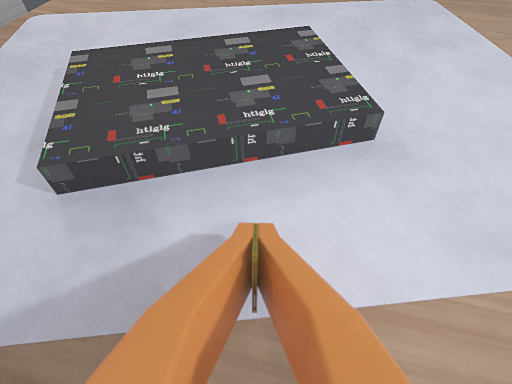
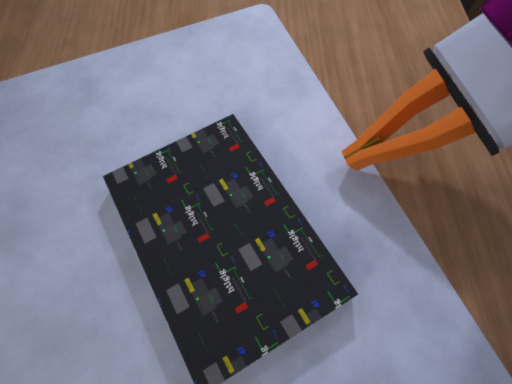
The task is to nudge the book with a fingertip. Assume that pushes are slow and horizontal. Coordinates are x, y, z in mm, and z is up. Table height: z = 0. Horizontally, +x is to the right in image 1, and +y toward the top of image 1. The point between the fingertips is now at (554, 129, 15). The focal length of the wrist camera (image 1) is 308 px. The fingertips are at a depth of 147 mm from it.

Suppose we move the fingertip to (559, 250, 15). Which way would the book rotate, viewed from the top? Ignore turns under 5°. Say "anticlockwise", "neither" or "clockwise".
anticlockwise

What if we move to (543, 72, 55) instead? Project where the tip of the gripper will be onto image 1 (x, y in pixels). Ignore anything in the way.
(212, 359)

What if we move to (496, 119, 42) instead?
(106, 231)

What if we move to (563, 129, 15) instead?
(274, 246)

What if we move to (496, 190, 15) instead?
(160, 157)

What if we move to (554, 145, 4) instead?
(255, 229)

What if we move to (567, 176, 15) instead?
(277, 173)
